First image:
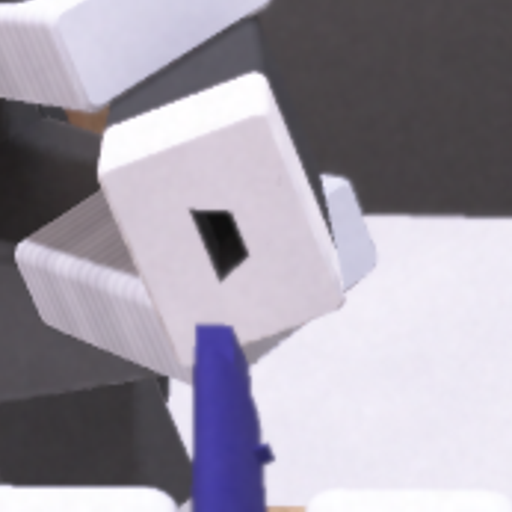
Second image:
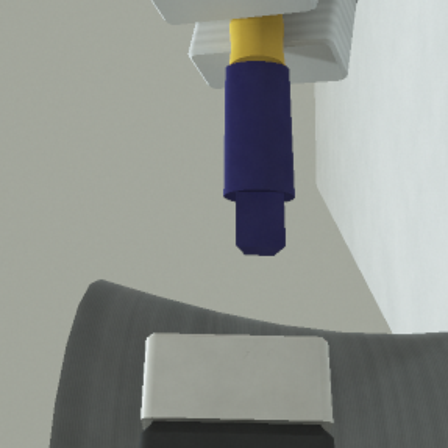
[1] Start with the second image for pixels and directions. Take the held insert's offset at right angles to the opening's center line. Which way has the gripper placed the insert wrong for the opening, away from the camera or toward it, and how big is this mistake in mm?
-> Toward the camera, 0.8 mm.
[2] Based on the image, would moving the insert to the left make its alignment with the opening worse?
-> No
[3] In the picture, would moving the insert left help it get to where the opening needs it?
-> Yes
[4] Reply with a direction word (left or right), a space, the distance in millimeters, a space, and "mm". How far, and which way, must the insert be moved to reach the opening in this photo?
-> left 2.4 mm
